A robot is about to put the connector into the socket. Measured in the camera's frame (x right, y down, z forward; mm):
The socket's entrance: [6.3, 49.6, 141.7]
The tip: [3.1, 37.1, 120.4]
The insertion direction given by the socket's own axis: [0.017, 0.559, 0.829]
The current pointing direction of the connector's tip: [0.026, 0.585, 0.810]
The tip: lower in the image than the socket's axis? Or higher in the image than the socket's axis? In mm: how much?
Lower, 1.6 mm
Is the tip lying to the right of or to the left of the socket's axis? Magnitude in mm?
Left, 2.9 mm
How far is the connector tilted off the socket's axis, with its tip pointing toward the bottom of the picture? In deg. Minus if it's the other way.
+2
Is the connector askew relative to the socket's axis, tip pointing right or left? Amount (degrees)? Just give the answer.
Right, 1°
